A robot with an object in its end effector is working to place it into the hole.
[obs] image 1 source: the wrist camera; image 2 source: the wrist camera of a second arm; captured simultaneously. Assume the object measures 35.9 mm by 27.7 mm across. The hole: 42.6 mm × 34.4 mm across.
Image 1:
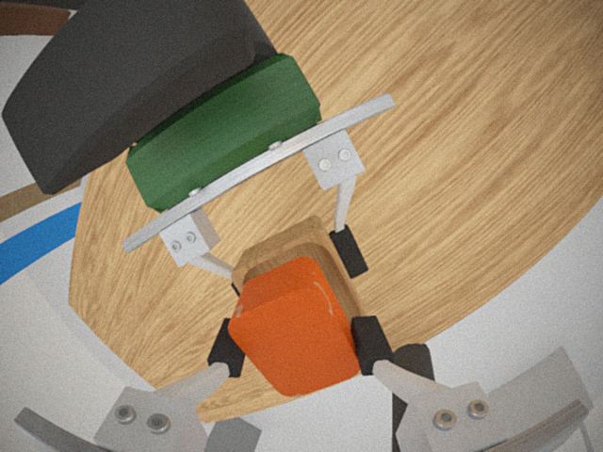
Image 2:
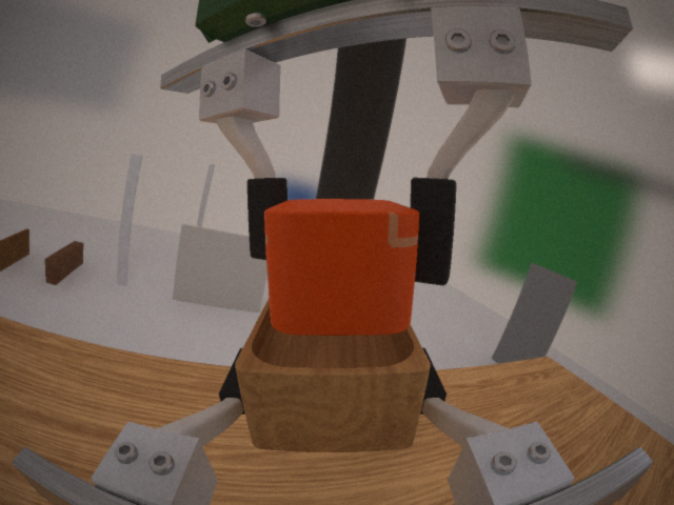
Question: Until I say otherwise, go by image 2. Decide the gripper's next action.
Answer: It's lined up and straight, so slide it straight in.
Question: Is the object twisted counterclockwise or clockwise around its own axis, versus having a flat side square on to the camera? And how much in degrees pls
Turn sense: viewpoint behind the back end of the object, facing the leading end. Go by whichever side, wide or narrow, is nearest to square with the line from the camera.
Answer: counterclockwise, 1.5°
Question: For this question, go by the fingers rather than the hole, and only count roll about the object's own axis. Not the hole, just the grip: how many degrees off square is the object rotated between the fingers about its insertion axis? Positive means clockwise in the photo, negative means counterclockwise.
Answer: -26.7°
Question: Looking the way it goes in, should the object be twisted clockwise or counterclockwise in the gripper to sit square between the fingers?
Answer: It should be twisted clockwise in the gripper.
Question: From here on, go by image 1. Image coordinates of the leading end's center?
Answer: (297, 310)
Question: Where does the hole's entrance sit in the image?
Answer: (303, 303)
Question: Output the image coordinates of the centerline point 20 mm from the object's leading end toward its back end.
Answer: (297, 348)
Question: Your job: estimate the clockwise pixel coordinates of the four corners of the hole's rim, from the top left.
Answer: (233, 276), (320, 233), (367, 325), (290, 357)
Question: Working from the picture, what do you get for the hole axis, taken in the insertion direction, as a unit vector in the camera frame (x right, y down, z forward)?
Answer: [0.00, -0.26, 0.96]
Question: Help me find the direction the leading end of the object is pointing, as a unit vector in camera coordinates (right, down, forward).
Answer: [0.00, -0.27, 0.96]
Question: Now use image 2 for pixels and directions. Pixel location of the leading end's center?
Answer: (339, 298)
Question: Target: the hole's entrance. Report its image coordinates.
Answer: (332, 317)
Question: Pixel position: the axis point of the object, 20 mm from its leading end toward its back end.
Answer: (340, 213)
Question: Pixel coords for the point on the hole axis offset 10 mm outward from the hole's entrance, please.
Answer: (332, 279)
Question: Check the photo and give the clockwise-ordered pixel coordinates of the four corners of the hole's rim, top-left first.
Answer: (278, 287), (386, 287), (423, 364), (241, 364)
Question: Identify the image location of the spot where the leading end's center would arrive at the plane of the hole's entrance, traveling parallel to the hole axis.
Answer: (339, 320)
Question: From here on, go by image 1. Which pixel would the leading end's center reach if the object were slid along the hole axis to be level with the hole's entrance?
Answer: (297, 302)
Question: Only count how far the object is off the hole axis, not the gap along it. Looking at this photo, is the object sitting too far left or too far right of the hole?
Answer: It's sitting too far left.
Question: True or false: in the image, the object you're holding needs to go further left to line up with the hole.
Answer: False
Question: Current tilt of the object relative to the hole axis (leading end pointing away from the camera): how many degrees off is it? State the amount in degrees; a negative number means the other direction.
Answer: -0.2
